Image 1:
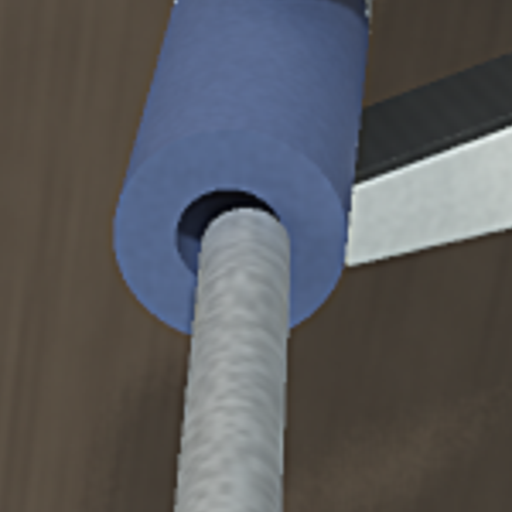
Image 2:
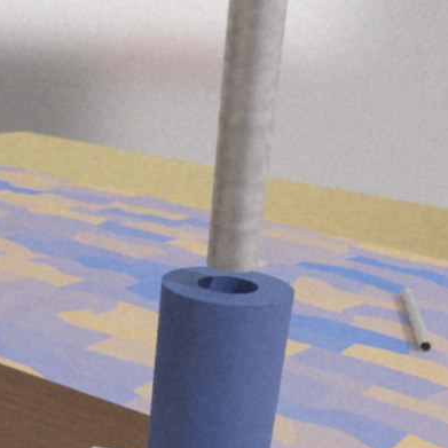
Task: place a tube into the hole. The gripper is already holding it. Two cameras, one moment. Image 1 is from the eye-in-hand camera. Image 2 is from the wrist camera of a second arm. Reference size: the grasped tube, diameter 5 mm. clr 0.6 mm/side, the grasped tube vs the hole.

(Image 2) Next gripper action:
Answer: Tilt the tube's tail end 2 degrees to the far side, pivoting on its tip. Move the tube 1.2 mm to the far side. Then slide it straight in.
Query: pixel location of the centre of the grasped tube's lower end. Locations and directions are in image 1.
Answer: (245, 249)
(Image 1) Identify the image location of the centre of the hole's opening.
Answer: (229, 238)
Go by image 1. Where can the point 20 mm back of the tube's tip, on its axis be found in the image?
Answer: (233, 433)
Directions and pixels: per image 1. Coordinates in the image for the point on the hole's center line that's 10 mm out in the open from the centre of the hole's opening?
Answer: (213, 321)
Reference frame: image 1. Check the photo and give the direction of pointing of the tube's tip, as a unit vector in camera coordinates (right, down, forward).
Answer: [0.12, -0.58, 0.81]
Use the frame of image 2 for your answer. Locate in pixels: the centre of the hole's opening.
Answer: (227, 284)
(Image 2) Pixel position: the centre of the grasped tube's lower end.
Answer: (231, 264)
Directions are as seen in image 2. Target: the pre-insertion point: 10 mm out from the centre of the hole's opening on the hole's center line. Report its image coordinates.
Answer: (240, 182)
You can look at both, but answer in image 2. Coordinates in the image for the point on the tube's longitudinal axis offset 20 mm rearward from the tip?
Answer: (254, 40)
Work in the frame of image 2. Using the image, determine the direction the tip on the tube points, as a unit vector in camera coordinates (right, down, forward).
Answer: [-0.04, 0.89, 0.46]
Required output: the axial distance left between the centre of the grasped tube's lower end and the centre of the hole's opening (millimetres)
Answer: 2.4 mm
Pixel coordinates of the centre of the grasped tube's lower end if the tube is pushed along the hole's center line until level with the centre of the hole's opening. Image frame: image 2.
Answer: (229, 288)
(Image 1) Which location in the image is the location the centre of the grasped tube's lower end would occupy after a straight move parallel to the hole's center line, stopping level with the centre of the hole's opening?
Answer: (249, 230)
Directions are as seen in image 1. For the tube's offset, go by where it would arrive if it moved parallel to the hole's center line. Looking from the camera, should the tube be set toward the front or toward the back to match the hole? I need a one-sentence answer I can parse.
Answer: It should be set toward the back.
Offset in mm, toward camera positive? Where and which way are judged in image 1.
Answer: 0.7 mm
